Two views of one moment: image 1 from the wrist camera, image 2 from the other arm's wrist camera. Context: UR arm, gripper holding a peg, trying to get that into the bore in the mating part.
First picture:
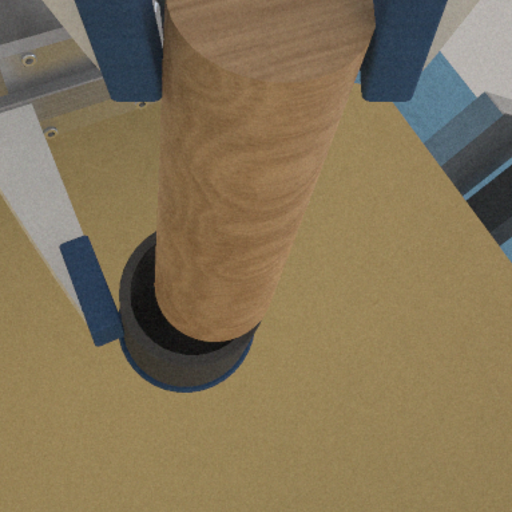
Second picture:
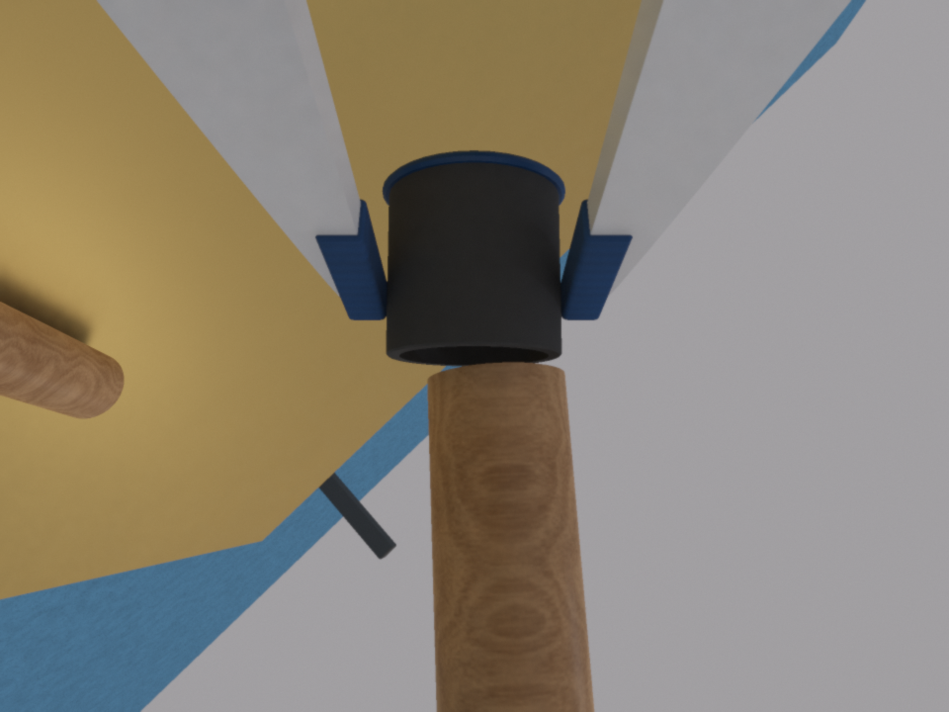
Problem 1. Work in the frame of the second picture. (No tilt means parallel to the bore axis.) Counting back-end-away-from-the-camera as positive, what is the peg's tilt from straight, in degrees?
-7 degrees
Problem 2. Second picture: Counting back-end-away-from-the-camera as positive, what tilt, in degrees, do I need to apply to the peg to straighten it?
7 degrees
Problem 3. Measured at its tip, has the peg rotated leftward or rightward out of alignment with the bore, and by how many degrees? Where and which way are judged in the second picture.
Leftward, 3°
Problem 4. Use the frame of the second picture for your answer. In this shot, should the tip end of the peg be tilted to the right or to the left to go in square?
It should be tilted to the right.
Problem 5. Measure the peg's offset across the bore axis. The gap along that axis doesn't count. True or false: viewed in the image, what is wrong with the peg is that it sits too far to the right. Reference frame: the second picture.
True
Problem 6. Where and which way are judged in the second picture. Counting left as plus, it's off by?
-4.9 mm
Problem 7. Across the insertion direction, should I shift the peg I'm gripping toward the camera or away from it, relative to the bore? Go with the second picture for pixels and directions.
I should shift it toward the camera.
